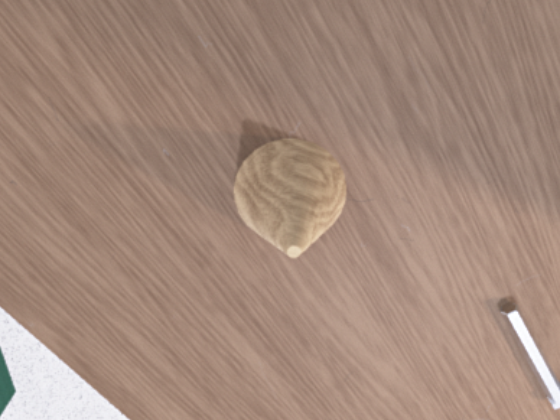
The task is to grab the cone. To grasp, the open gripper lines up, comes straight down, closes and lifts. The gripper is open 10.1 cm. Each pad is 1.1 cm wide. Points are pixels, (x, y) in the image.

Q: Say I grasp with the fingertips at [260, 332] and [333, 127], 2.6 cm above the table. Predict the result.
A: It's held firmly, and lifts cleanly.
